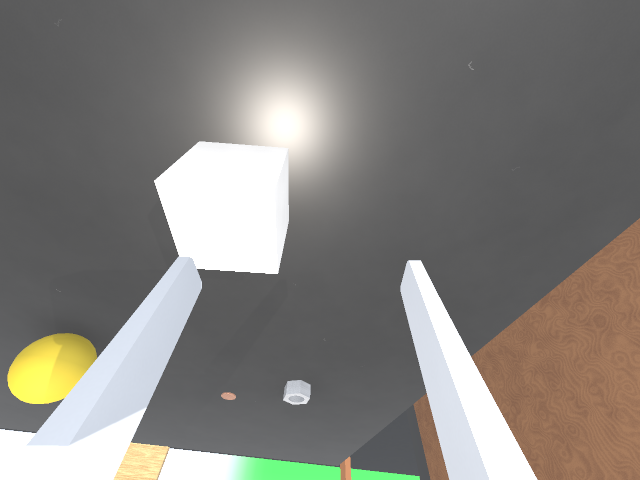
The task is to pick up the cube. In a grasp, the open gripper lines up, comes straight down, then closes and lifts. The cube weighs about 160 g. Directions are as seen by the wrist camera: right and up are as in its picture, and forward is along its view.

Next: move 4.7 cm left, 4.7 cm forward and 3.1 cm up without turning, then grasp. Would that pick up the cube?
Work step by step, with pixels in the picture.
Open fingertips: [152, 207] and [295, 208]
Their height above the table: 3.8 cm
Way in: clear.
The fingers overlap it by 1.8 cm from their tips.
Width at the pads: 5.6 cm
Once gripped, the pads press on it head-on.
Weight: about 160 g
Center of mass: [237, 205], 0.5 cm horizontally from the middle of where it's gripped
The pads can hold that.
Answer: Yes.
